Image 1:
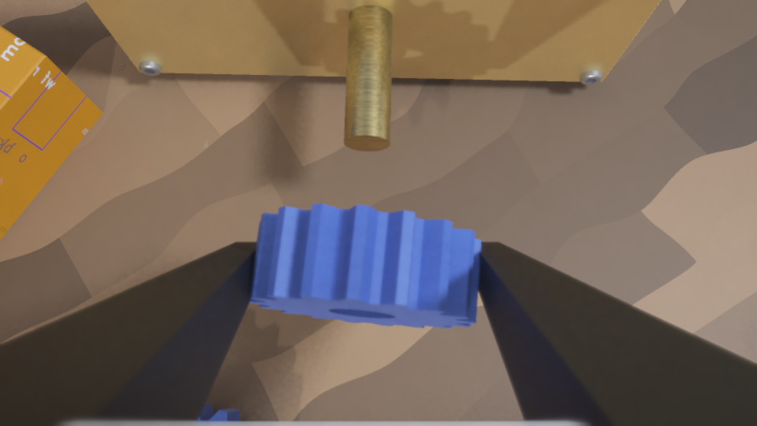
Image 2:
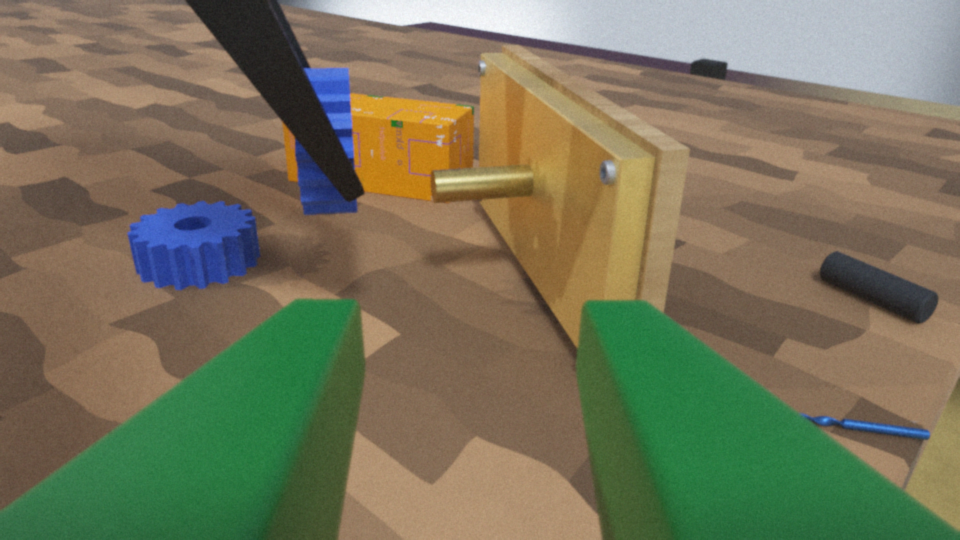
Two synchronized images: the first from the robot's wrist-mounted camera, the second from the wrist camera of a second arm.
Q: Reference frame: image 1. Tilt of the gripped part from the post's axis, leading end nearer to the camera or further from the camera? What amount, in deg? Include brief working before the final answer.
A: Leading end at [370, 233]
10 mm back along its center line: [365, 278]
If it were straight, that would be at [368, 278]
The difference has a component of 0.0 px further from the camera
At about 0.71 px/mm, that's 0.0 / 0.71 = 0.0 mm
Its rear end leans asin(0.0 / 10) = 0° that way
=> 0 deg
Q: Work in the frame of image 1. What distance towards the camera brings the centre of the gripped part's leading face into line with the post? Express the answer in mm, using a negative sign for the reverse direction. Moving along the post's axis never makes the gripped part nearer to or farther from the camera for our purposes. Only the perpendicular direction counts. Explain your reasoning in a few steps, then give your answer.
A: Image 1: leading end at [370, 233], post at [367, 143]
Image 2: leading end at [353, 141], post at [433, 186]
Let g be the gap along the axis, d the offset away from image 1's camera, and s the offset to the right in image 1
s ≈ 1.3 mm
In image 1 it looks 19.9 mm out along the axis: 0.94 g + 0.34 d = 19.9
In image 2 it looks -17.2 mm across the axis (down is positive): 0.93 d + 0.38 s = -17.2
Solving: g = 28.1 mm, d = -19.0 mm
=> -19.0
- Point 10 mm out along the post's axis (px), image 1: [366, 180]
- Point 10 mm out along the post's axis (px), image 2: [406, 188]
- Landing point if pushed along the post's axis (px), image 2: [433, 137]
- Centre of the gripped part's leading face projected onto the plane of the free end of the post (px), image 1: [373, 115]
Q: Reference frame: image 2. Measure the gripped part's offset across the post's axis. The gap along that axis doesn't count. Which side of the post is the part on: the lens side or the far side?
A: the lens side
